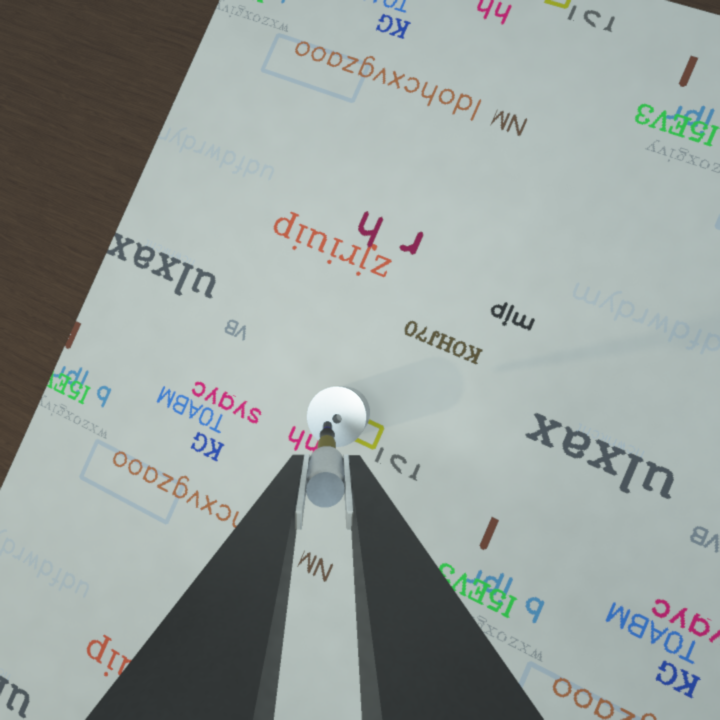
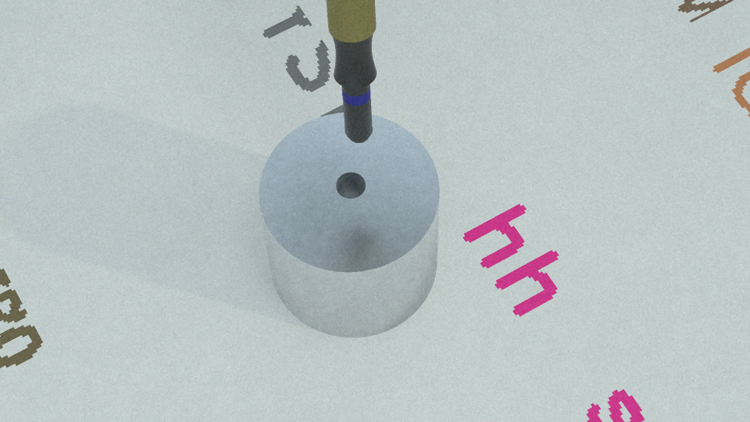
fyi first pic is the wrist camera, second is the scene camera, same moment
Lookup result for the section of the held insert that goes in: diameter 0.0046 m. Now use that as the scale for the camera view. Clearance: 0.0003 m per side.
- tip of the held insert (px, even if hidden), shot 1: (327, 424)
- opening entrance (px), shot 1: (336, 418)
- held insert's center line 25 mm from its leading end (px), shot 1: (326, 444)
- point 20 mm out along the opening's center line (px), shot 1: (329, 423)
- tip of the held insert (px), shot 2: (359, 136)
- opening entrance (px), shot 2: (350, 185)
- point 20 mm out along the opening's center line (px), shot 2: (347, 128)
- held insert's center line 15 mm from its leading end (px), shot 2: (354, 69)
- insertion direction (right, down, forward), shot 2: [0.02, 0.46, 0.89]
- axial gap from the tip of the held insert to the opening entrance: 17.7 mm
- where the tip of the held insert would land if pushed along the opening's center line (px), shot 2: (361, 186)
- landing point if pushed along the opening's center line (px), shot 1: (333, 420)

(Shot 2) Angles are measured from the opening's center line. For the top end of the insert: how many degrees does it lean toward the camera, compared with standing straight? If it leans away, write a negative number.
-15.9°

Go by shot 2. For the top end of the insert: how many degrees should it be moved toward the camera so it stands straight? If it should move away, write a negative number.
+15.9°

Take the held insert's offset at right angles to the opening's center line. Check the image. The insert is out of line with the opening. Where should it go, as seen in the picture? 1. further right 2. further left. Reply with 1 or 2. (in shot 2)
2

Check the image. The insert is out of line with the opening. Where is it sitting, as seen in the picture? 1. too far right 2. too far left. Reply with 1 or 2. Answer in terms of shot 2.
1

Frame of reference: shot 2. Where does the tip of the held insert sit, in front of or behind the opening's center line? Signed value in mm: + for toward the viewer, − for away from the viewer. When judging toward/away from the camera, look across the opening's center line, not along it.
+0.2

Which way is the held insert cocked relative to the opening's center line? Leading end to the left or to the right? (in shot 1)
left

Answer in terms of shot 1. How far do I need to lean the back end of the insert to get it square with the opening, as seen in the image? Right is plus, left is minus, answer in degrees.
-10.3°
